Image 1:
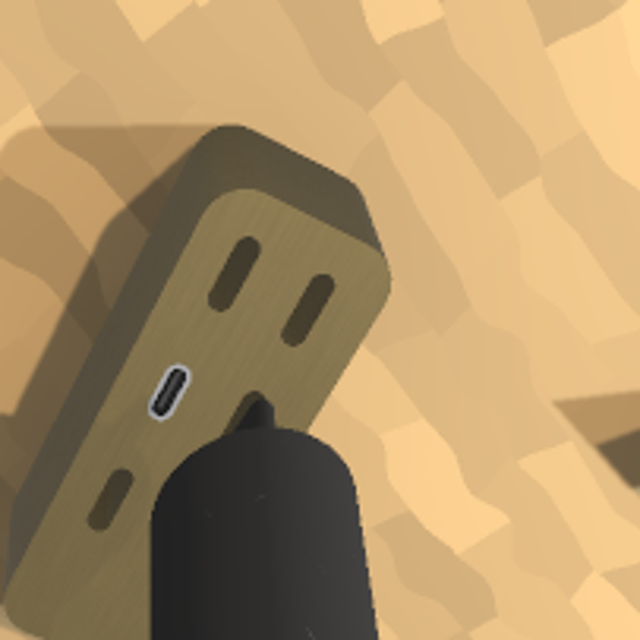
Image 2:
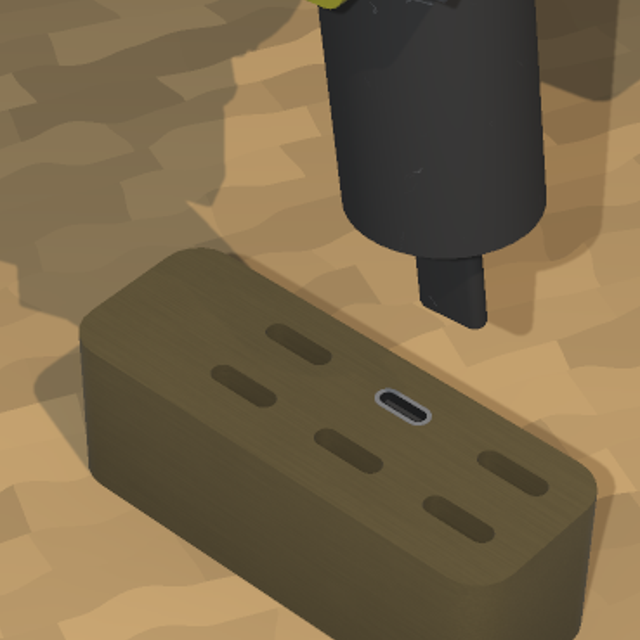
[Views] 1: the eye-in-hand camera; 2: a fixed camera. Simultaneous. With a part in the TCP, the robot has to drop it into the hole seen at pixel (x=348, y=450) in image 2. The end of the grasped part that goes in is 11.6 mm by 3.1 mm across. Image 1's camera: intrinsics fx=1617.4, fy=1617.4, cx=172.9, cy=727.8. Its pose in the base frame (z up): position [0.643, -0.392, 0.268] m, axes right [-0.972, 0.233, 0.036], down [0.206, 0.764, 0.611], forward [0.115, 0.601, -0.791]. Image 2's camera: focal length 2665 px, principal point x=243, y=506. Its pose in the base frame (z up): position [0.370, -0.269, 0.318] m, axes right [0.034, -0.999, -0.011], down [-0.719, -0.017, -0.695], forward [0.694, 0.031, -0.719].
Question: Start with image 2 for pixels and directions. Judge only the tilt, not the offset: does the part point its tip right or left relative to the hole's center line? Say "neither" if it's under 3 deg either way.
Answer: right
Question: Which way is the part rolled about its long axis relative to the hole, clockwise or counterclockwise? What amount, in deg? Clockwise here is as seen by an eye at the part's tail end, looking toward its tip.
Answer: 2 deg clockwise
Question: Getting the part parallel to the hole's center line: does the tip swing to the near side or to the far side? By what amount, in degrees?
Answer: 3 deg to the far side
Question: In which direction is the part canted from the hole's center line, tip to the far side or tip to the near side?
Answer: near side
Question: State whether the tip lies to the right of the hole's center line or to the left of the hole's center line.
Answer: right
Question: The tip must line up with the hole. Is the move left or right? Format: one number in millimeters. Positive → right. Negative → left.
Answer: -14.4
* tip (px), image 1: x=246, y=430
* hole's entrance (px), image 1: x=240, y=424
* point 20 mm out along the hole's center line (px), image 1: x=250, y=487
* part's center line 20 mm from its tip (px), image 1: x=252, y=519
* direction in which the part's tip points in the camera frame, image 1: [-0.01, -0.70, 0.71]
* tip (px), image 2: x=453, y=312
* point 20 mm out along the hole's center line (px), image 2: x=350, y=352
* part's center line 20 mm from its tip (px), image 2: x=443, y=197
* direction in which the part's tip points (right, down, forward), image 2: [0.12, 0.73, 0.67]
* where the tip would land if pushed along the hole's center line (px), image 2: x=444, y=460
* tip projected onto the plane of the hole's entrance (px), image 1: x=232, y=339
